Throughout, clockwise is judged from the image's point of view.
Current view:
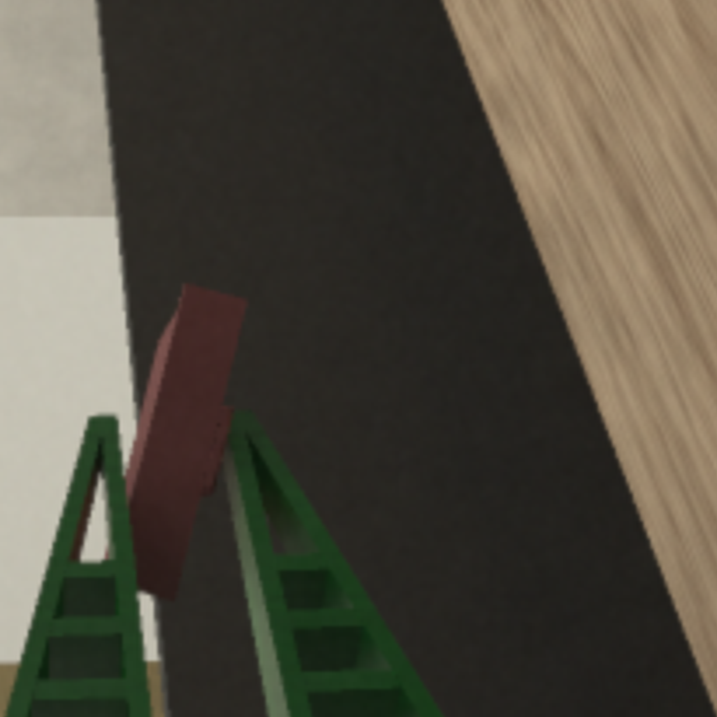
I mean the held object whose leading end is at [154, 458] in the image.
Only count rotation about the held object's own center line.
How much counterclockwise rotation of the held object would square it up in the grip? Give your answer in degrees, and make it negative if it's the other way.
17.4
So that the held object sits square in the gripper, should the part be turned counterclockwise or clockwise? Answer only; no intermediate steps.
counterclockwise
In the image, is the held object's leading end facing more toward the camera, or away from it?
away
